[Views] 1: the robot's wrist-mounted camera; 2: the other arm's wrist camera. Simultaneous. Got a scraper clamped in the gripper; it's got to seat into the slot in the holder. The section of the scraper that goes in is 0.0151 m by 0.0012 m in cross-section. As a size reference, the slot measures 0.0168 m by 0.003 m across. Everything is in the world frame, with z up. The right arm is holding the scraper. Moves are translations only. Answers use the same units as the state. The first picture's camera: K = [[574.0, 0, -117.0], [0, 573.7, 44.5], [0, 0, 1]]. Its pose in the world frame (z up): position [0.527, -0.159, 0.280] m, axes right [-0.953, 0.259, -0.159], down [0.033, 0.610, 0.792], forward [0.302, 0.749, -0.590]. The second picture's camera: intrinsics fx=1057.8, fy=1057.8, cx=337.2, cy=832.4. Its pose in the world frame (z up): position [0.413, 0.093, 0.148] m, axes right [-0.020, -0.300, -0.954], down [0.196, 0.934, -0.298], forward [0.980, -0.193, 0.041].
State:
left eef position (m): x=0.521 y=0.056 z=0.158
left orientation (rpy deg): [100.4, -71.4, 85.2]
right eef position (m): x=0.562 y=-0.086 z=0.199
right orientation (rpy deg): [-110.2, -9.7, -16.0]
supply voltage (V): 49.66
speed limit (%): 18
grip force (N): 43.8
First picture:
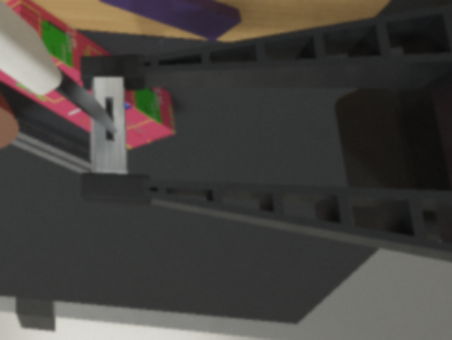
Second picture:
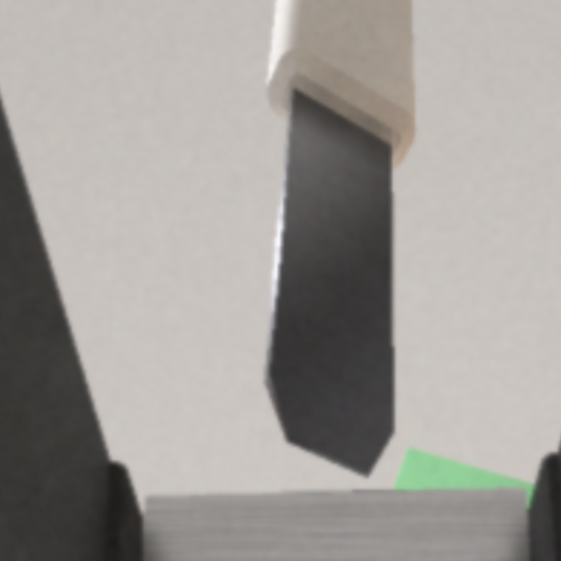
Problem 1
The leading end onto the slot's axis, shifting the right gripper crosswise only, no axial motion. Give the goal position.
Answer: x=0.562 y=-0.087 z=0.197
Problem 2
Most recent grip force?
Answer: 43.8 N
